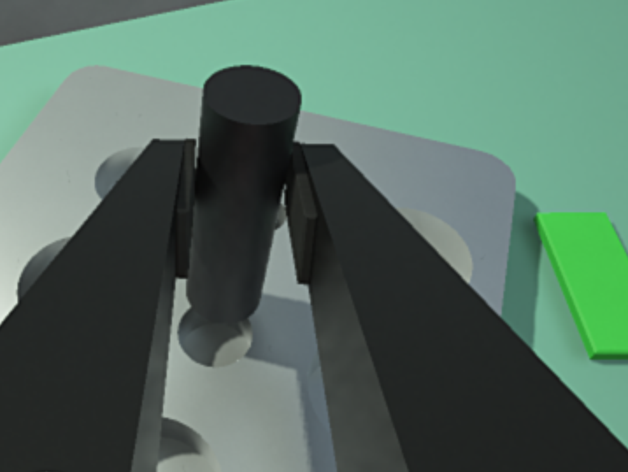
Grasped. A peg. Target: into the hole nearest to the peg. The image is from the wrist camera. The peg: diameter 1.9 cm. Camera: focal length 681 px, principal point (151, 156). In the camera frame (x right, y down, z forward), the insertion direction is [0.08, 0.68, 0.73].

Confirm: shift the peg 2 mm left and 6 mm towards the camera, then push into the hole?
No. Tilt the peg's top 6° left and 5° towards the camera, pivoting on its tip. Then make that move, and push it straight in.
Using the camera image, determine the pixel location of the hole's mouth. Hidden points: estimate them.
(214, 332)
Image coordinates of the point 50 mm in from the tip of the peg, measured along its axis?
(245, 142)
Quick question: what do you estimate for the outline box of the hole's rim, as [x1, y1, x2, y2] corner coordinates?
[177, 299, 252, 367]
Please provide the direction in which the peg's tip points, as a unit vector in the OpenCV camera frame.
[-0.02, 0.74, 0.67]
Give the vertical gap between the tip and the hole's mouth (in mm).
11 mm
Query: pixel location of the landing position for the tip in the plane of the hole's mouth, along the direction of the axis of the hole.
(223, 313)
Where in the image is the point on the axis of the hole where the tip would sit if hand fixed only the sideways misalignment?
(214, 311)
